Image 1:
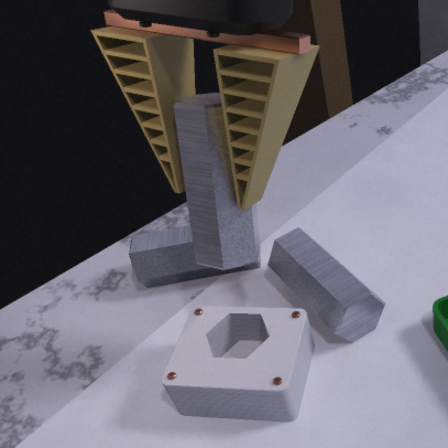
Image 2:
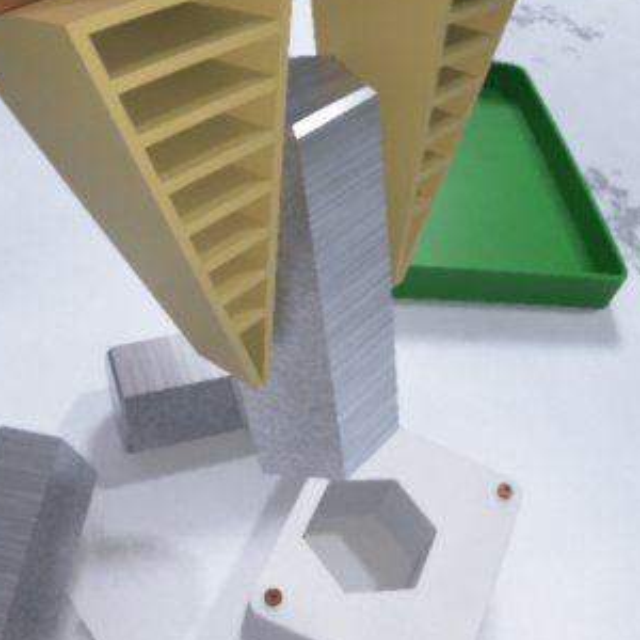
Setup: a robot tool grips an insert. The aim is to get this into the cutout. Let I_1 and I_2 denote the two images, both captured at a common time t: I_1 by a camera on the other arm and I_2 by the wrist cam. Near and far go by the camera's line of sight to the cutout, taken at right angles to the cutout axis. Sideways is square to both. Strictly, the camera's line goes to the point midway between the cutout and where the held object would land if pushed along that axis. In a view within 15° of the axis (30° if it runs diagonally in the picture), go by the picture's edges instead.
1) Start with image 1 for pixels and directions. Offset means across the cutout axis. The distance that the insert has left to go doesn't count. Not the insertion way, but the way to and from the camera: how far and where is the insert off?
19 mm too far from the camera
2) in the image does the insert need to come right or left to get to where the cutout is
left
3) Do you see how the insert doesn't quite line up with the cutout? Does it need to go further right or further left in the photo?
It needs to go further left.
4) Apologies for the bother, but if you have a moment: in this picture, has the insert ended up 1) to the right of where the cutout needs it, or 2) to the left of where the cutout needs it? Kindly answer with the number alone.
1
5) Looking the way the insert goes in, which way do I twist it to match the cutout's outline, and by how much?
Counterclockwise, 19°
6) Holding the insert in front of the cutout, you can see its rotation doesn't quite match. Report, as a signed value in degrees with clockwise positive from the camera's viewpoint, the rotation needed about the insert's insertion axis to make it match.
-19 degrees
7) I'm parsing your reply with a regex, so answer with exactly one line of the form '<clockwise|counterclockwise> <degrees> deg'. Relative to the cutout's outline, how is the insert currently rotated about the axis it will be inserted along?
clockwise 19 deg
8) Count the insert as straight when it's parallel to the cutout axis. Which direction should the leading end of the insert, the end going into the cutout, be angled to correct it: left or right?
right
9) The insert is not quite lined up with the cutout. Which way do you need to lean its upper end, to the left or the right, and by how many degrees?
To the left, 12°
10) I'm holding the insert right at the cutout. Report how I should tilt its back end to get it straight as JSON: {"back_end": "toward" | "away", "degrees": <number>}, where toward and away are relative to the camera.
{"back_end": "toward", "degrees": 15}
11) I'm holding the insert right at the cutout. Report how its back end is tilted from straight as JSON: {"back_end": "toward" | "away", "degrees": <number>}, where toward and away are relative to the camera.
{"back_end": "away", "degrees": 15}
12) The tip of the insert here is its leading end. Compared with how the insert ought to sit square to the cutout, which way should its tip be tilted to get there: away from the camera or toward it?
Away from the camera
